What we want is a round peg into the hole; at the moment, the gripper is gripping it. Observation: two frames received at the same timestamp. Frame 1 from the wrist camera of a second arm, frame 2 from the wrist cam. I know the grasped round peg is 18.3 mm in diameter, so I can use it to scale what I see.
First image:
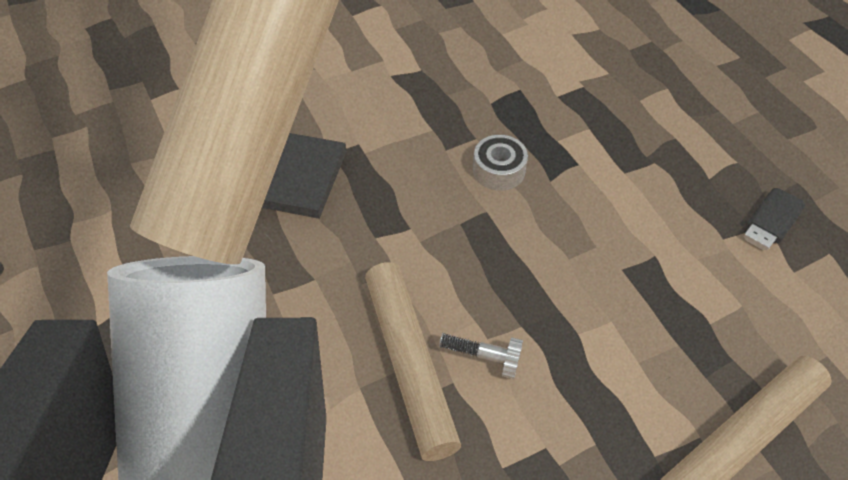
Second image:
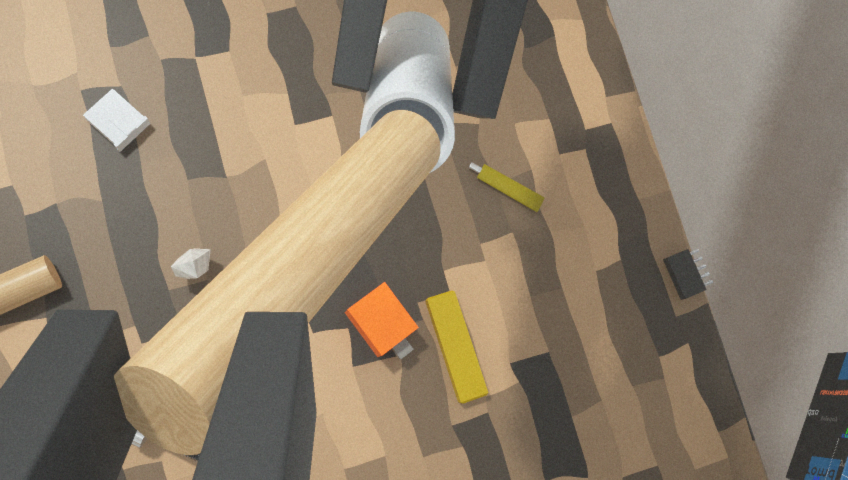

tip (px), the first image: (186, 244)
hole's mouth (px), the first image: (188, 268)
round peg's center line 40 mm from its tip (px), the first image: (272, 13)
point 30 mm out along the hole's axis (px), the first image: (181, 82)
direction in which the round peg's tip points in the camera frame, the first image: [-0.36, 0.93, 0.04]
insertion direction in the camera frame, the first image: [-0.01, 0.99, 0.14]
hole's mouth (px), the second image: (407, 136)
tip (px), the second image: (407, 143)
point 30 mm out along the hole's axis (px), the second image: (403, 194)
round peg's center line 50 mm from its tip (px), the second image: (313, 245)
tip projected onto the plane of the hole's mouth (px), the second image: (407, 136)
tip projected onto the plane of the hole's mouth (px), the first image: (187, 268)
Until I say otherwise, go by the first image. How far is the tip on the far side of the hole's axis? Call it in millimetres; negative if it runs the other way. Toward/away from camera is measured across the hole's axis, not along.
0
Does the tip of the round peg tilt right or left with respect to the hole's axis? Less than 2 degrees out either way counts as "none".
left
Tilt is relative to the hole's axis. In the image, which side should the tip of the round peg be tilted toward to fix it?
Right
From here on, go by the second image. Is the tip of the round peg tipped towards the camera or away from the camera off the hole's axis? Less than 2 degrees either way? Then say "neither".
neither
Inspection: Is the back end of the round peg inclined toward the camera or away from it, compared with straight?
The back end is inclined 1.5° away from the camera.
